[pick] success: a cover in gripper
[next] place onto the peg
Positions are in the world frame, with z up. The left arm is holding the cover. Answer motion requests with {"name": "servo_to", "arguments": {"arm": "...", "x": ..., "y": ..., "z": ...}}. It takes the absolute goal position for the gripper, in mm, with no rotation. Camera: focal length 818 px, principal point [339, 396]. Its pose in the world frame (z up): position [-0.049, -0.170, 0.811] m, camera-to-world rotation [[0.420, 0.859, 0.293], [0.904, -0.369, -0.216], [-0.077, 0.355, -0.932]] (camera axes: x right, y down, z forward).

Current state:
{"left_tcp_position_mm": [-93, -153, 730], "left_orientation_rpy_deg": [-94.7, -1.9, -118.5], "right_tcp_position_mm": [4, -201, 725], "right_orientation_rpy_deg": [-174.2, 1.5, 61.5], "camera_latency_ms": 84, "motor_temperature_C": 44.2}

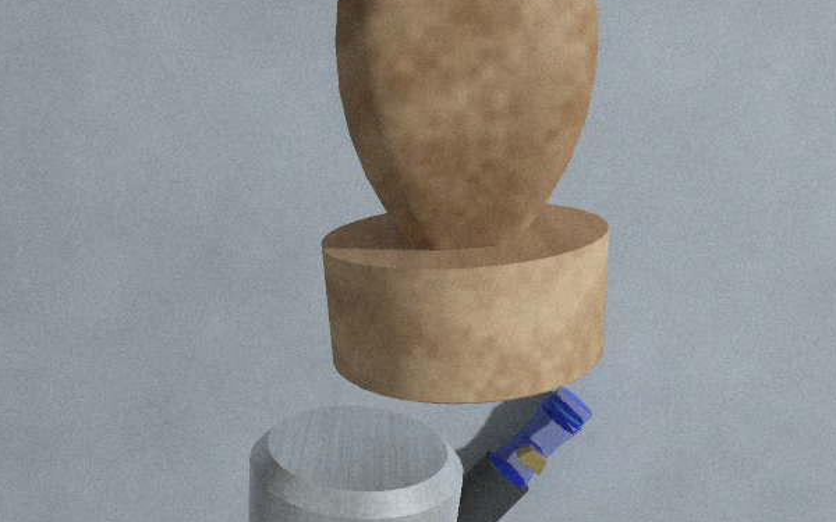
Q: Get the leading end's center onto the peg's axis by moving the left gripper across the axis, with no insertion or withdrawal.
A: {"name": "servo_to", "arguments": {"arm": "left", "x": -98, "y": -162, "z": 732}}
